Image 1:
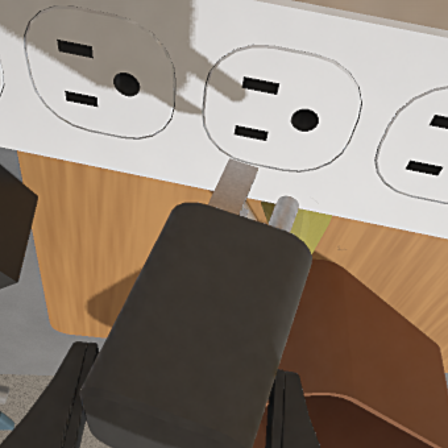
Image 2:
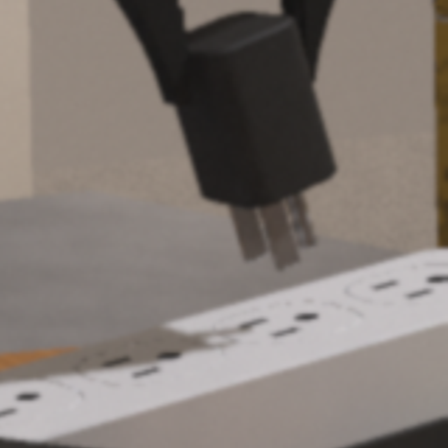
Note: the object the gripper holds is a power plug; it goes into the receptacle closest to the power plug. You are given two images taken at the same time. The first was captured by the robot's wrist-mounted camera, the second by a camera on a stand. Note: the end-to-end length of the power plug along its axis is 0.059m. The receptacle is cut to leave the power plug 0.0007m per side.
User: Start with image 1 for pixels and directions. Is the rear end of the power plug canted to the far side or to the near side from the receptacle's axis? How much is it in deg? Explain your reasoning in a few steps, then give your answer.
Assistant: If it were straight, the power plug would be seen about 47° from end-on
It's seen about 46° from end-on
Its rear end leans 47 - 46 = 1° to the near side, so its tip points to the far side
So: Near side, 1°

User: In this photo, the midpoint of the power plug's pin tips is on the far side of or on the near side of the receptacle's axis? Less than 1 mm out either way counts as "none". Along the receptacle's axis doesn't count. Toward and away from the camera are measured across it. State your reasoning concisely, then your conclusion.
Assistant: Image 1: tip at [262, 194], receptacle at [278, 115]
Image 2: tip at [289, 254], receptacle at [286, 322]
Let g be the gap along the axis, d the offset away from image 1's camera, and s the offset to the right in image 1
s ≈ -0.2 mm
In image 1 it looks 15.9 mm out along the axis: 0.63 g + 0.77 d = 15.9
In image 2 it looks 16.3 mm out along the axis: 0.96 g - 0.23 d + 0.17 s = 16.3
Solving: g = 18.4 mm, d = 5.6 mm
So: Far side

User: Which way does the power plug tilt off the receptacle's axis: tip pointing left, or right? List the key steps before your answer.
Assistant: Tip at [262, 194]
50 mm back along its center line: [178, 398]
If it were straight, that would be at [220, 411]
The difference has a component of 43.0 px left
At about 5.89 px/mm, that's 43.0 / 5.89 = 7.3 mm
Its rear end leans asin(7.3 / 50) = 8° that way, so its tip points right
So: Right
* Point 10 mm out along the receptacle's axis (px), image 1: [272, 146]
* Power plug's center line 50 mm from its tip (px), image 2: [234, 65]
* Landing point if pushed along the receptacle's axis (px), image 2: [300, 326]
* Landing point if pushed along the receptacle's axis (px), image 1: [273, 134]

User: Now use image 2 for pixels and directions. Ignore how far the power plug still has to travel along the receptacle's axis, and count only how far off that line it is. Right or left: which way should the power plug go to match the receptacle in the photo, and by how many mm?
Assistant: Left, 3.2 mm

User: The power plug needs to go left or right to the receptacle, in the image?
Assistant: Left
